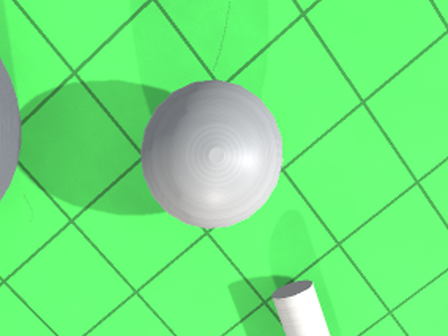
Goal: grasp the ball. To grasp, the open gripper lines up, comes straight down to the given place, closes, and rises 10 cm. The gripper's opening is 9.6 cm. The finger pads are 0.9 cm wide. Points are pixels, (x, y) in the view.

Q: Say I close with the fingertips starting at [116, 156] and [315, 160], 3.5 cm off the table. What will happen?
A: It's held firmly, and lifts cleanly.
